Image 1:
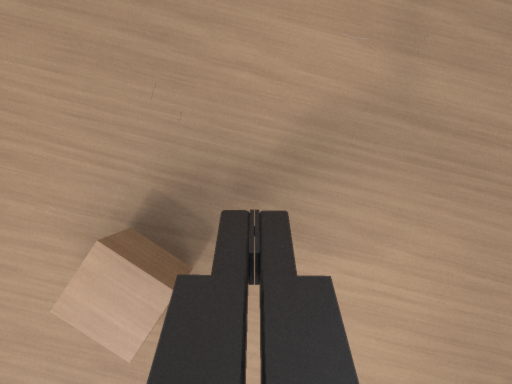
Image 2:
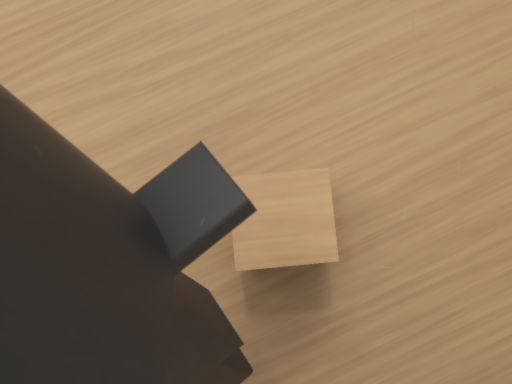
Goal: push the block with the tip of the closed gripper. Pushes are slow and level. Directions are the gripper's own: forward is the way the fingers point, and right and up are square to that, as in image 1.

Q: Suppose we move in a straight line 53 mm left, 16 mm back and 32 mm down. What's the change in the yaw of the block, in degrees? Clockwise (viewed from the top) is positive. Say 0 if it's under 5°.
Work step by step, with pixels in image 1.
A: The push goes from (254, 224) to (146, 296).
In image 1, it goes mostly left.
The center of mass is at (130, 287). Projected to the push's height, it's at (120, 295).
The push's line passes below the center of mass.
Pushing left, below the center of mass, turns it clockwise.
Answer: 45

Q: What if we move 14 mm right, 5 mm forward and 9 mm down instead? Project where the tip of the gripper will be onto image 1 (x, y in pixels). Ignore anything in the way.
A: (281, 235)

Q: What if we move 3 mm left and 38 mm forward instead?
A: (248, 187)
